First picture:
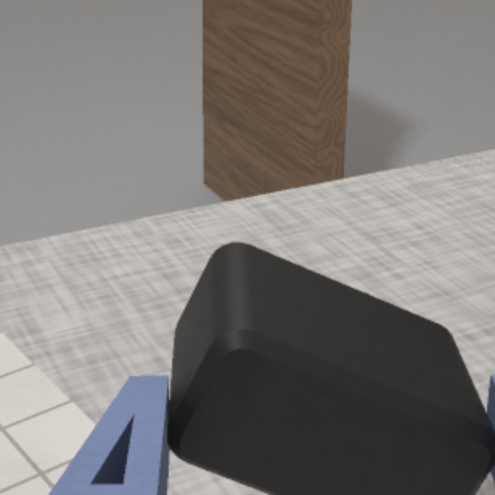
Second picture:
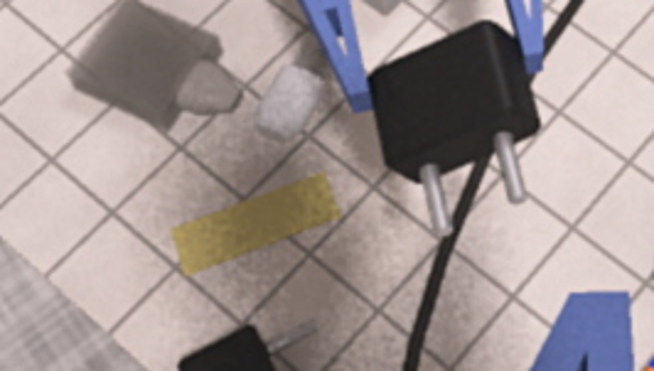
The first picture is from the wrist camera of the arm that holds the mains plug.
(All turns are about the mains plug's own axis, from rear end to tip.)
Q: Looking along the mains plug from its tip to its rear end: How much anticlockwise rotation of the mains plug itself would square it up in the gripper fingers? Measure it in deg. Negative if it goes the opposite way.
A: -24
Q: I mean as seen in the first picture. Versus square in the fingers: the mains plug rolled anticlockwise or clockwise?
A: clockwise
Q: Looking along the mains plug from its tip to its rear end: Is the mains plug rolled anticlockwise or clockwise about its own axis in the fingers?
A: anticlockwise
